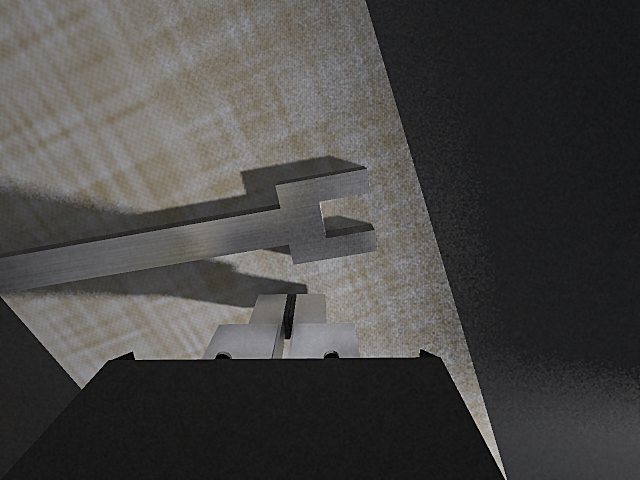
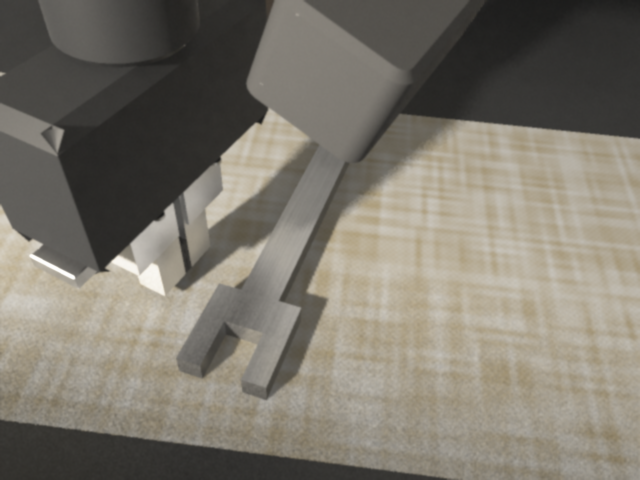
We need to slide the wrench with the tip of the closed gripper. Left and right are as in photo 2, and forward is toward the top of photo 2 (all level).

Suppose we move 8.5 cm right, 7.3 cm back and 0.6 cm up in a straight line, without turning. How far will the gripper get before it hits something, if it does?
About 1.8 cm
